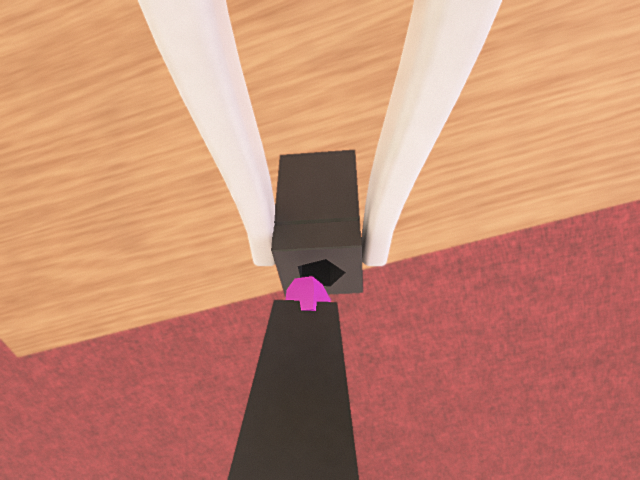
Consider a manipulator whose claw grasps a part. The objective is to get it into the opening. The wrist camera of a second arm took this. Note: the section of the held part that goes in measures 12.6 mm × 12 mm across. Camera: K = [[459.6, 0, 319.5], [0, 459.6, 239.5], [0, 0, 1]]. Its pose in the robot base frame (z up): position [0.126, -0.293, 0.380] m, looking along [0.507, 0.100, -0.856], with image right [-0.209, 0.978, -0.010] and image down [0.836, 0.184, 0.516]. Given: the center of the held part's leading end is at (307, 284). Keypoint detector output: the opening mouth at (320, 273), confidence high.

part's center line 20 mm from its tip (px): (303, 350)
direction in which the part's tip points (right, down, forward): [0.04, -0.79, 0.61]
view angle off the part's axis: 58°
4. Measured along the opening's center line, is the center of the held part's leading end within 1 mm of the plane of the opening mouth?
no
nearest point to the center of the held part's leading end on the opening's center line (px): (320, 292)
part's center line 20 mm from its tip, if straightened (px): (305, 350)
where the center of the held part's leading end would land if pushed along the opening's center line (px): (307, 264)
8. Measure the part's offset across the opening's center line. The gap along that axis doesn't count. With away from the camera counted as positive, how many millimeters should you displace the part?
4.5 mm
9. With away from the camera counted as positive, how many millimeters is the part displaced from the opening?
-4.5 mm
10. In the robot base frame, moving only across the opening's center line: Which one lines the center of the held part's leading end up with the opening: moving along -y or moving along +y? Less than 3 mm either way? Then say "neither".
+y
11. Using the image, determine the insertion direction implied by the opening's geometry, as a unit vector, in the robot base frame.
[-0.34, -0.08, -0.94]
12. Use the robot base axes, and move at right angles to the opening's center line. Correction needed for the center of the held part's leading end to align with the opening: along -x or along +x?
+x
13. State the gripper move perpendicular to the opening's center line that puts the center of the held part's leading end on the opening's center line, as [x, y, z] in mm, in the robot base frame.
[3.5, 4.4, -1.6]
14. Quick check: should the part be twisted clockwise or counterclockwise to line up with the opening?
counterclockwise
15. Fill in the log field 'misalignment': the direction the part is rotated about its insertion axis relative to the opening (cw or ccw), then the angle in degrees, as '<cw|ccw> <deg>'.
cw 7
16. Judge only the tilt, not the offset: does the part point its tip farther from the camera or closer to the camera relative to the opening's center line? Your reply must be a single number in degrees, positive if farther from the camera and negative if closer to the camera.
-1
